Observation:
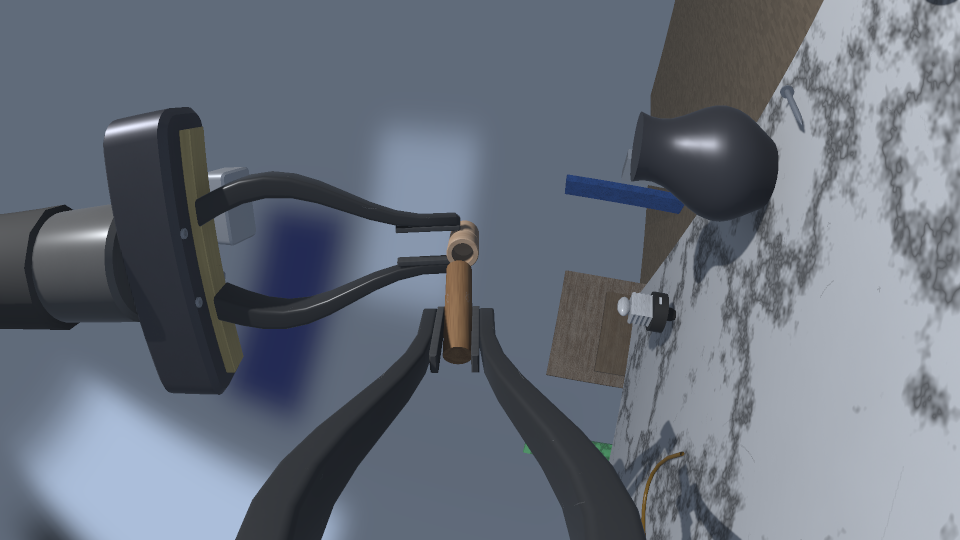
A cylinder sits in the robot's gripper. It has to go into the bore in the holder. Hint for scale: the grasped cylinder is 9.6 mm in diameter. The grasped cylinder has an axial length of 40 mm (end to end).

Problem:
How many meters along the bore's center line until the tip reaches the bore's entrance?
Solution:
0.028 m

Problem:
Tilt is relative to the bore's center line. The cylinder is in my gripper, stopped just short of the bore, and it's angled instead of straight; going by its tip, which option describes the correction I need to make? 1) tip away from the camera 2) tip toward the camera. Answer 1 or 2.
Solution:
1

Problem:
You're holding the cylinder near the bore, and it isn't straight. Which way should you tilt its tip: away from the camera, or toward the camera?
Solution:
away

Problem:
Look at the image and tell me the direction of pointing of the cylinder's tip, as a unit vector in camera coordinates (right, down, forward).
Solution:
[-0.03, -0.68, 0.73]

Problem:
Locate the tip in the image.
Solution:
[459, 269]

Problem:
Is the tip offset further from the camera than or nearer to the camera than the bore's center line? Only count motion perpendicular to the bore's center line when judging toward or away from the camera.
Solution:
nearer

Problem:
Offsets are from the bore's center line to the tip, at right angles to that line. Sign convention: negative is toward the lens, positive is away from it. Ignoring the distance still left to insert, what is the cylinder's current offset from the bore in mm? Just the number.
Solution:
-4

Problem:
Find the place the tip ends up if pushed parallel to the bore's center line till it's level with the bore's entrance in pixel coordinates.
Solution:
[462, 245]

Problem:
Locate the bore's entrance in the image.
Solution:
[462, 253]

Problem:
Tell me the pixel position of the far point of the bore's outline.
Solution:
[461, 263]

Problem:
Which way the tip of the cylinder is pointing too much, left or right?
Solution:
It points too much to the left.

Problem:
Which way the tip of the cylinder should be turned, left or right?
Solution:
It should be turned to the right.
